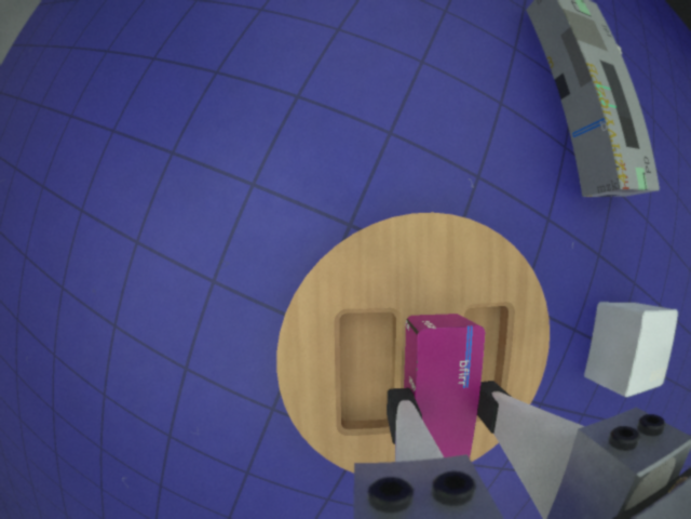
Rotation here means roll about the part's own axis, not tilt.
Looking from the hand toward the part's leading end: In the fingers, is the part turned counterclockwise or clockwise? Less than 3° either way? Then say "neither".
neither

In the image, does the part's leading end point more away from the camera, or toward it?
Away

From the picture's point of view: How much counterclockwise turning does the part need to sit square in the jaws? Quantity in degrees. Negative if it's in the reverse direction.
0.0
